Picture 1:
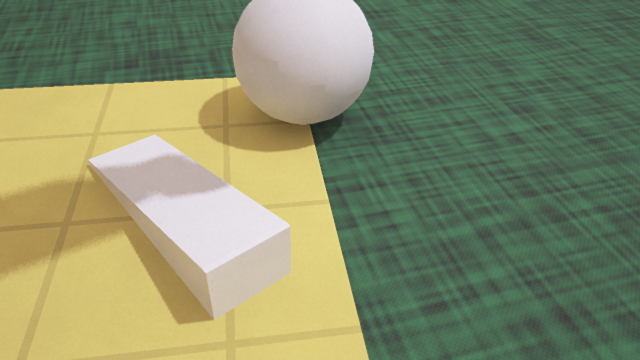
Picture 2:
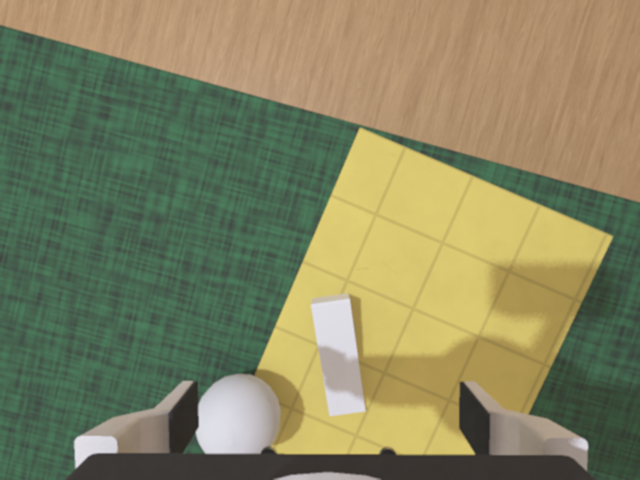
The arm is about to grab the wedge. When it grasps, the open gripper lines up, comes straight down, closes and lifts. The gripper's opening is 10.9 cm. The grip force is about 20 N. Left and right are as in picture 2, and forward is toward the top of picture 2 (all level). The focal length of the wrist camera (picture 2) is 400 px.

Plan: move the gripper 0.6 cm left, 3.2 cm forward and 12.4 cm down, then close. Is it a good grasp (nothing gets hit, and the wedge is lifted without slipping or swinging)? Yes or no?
No

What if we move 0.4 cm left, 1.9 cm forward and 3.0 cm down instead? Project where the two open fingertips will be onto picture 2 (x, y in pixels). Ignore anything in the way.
[210, 337] and [431, 337]

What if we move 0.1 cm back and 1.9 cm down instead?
[211, 386] and [445, 386]

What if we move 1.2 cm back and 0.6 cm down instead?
[204, 425] and [454, 425]

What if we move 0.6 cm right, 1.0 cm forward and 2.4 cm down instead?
[227, 360] and [455, 360]

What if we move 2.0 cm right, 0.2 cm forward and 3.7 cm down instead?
[260, 366] and [475, 366]

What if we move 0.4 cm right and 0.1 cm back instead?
[207, 406] and [467, 407]

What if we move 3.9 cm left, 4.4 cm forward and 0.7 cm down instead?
[112, 297] and [363, 297]
